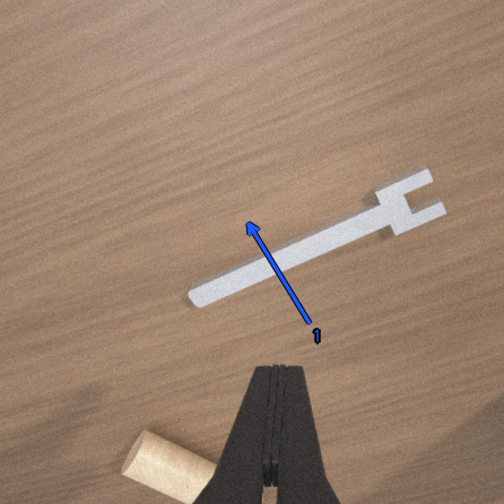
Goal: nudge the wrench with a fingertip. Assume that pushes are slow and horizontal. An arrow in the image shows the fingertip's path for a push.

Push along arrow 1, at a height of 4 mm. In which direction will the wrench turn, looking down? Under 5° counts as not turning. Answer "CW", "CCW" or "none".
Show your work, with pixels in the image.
The push goes from (308, 322) to (248, 224).
In the image, it goes mostly up.
The center of mass is at (318, 241).
The push's line passes left of the center of mass.
Pushing up, left of the center of mass, turns it clockwise.
Answer: CW
